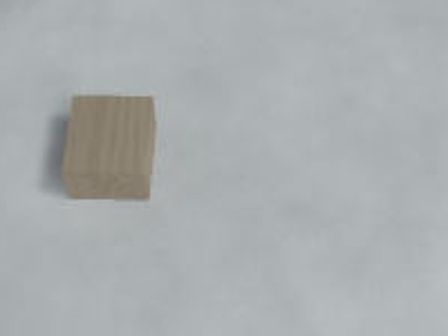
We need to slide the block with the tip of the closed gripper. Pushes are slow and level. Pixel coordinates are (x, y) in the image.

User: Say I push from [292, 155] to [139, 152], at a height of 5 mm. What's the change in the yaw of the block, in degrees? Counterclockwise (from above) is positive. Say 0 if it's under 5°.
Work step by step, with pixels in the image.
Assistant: In the image, it goes mostly left.
The center of mass is at [110, 147]. Projected to the push's height, it's at [111, 151].
The push's line passes through the center of mass.
Pushing left, through the center of mass, slides it with almost no turn.
Answer: 0
